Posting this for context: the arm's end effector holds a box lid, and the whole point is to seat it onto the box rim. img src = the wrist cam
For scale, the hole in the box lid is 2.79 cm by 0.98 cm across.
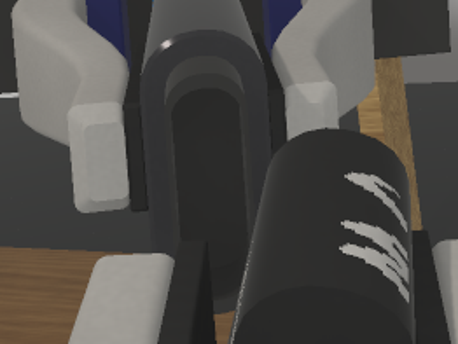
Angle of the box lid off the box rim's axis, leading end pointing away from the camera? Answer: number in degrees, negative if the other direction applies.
-14

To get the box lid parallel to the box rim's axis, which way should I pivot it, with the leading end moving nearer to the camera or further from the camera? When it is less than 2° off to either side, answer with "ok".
further

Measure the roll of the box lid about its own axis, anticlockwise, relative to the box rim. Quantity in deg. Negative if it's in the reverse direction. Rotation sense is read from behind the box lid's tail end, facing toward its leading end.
-15

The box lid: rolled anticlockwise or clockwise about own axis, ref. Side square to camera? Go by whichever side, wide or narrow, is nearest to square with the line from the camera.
clockwise

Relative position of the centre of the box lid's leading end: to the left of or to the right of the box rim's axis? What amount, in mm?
right, 8 mm

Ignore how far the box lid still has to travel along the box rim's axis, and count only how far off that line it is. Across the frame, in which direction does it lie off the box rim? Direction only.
right

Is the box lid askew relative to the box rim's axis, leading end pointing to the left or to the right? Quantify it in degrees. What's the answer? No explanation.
right, 14°

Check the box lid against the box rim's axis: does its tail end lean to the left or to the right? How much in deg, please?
left, 14°

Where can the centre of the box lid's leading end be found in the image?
[315, 270]

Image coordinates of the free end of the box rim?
[211, 195]

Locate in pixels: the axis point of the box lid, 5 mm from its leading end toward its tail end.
[310, 311]

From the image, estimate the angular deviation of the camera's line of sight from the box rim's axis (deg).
21°

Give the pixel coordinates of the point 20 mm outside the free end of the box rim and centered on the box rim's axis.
[219, 277]

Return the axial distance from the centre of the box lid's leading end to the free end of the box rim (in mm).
20 mm

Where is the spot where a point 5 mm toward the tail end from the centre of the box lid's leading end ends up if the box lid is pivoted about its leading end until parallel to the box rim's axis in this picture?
[323, 296]

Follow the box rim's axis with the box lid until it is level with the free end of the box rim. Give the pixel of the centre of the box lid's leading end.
[289, 189]

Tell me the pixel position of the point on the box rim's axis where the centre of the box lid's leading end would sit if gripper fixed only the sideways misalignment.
[219, 278]
